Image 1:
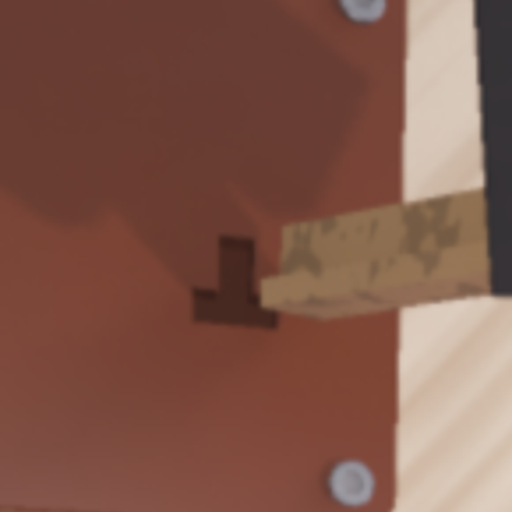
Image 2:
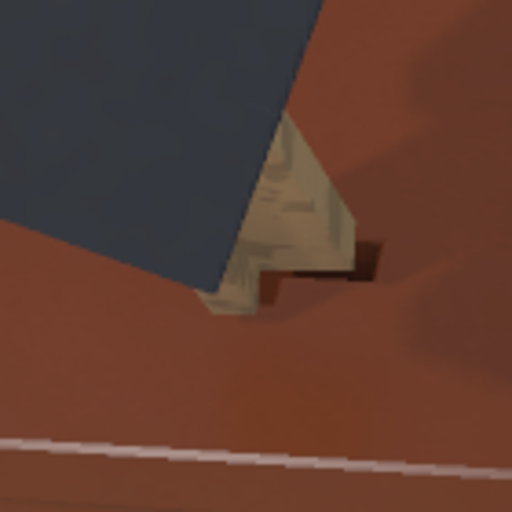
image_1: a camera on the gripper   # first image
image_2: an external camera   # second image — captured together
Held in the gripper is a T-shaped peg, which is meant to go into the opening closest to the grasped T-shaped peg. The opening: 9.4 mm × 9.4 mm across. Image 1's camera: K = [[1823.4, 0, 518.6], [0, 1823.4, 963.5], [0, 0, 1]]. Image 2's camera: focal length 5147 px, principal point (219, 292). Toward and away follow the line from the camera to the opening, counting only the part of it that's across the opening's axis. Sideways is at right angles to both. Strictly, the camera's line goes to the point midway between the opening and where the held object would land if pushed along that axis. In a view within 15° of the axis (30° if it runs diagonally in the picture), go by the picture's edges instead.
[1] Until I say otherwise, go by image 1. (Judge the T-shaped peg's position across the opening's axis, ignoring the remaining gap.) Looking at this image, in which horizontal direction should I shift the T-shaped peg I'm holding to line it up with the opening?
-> To the left.
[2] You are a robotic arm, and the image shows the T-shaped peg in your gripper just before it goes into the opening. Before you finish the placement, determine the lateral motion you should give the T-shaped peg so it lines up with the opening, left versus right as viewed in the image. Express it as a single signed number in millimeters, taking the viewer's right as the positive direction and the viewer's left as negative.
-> -4.8 mm
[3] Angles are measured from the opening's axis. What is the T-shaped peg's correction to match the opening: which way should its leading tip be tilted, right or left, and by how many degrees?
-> Right, 30 degrees
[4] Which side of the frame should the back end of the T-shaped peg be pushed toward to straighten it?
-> Left
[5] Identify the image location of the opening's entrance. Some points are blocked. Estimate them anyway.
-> (236, 280)
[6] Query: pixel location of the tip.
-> (292, 271)
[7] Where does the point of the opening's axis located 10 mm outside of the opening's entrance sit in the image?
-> (248, 256)
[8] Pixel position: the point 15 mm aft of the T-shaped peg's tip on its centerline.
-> (387, 255)
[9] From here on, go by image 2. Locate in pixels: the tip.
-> (285, 246)
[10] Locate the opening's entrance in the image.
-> (303, 255)
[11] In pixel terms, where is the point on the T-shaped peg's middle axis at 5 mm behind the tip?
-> (268, 222)
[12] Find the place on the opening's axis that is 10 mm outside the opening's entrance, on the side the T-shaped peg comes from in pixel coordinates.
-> (291, 134)
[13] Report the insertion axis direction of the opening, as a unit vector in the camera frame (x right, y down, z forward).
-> [0.08, 0.75, 0.66]
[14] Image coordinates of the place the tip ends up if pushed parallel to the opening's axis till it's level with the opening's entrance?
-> (291, 312)
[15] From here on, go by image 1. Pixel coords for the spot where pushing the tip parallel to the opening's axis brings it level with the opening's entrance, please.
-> (284, 284)
